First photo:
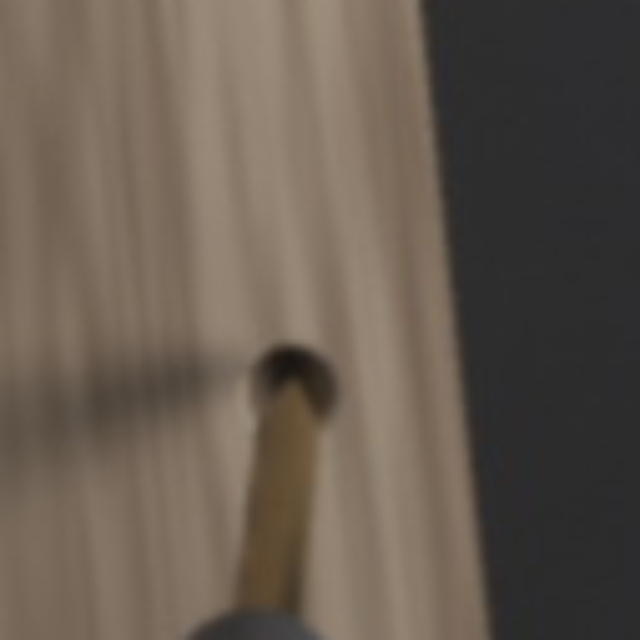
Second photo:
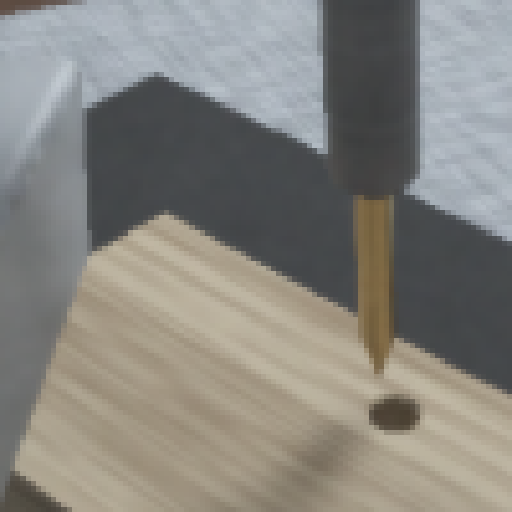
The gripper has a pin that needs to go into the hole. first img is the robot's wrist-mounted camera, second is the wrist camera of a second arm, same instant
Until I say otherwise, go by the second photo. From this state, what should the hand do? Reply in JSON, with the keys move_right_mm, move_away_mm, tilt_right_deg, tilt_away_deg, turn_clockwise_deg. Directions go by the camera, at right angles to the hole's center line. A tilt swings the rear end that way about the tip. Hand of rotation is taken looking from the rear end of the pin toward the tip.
{"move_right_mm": 2.3, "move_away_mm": -2.0, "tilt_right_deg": 5, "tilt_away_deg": 5, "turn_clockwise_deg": 0}
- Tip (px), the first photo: x=293, y=382
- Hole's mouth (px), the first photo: x=289, y=394
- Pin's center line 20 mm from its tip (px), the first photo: x=272, y=571
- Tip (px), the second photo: x=378, y=374
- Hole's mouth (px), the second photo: x=393, y=413
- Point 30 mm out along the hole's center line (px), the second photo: x=414, y=209
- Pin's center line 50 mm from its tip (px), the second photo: x=370, y=23
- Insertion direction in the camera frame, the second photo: [-0.05, 0.90, 0.44]
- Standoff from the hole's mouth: 4.1 mm
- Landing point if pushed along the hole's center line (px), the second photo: x=376, y=400
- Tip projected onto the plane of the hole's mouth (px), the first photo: x=291, y=349
